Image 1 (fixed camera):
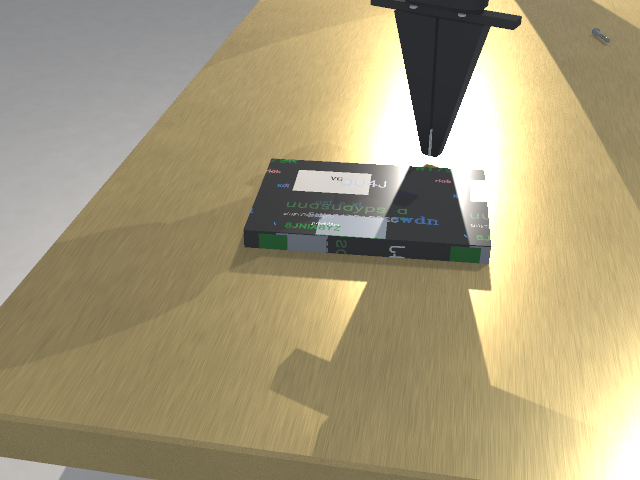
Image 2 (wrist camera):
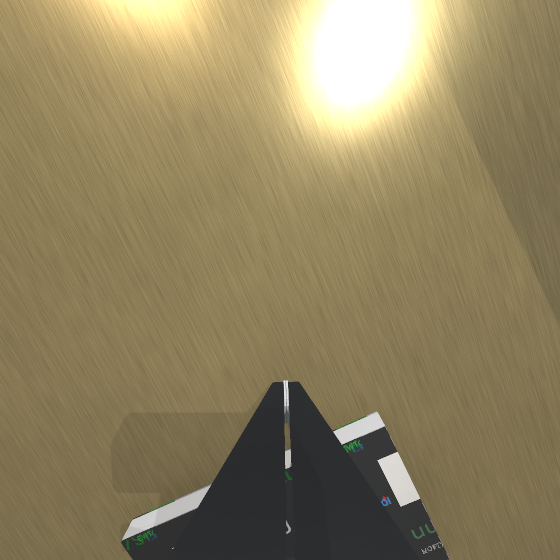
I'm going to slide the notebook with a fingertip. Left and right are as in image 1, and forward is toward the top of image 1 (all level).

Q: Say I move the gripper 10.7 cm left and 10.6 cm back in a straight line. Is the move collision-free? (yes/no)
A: no
